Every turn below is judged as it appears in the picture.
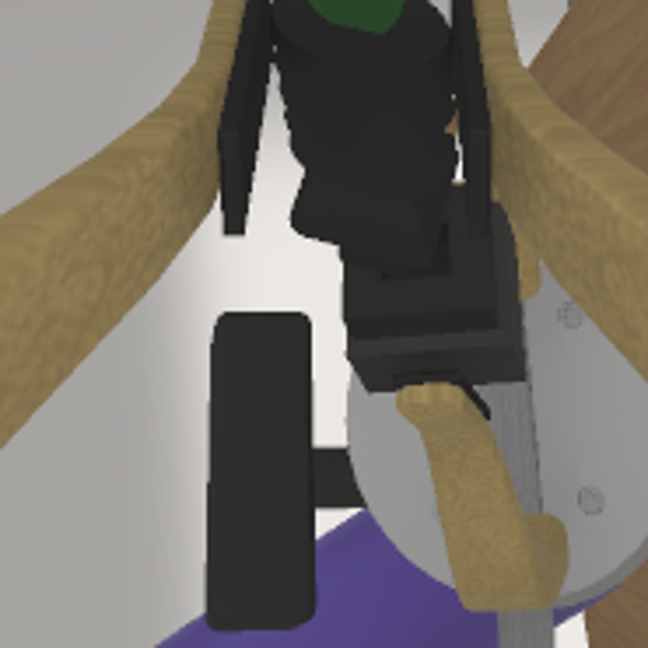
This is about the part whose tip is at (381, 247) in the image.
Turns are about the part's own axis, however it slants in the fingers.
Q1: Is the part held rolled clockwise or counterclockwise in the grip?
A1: Clockwise
